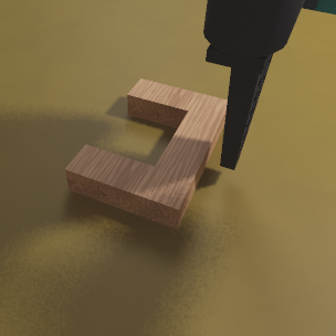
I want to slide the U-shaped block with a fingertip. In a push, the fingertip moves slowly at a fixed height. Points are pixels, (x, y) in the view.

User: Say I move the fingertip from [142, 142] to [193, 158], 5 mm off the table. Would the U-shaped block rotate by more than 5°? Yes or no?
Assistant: No
